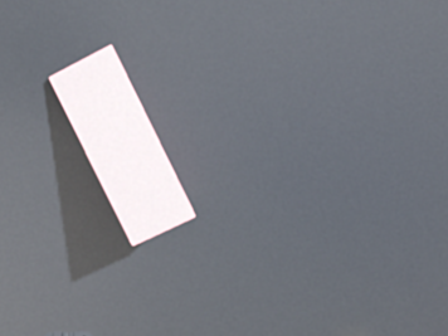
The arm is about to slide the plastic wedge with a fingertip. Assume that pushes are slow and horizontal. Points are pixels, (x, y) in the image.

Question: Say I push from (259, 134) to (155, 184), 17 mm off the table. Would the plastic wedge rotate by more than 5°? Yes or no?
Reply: Yes
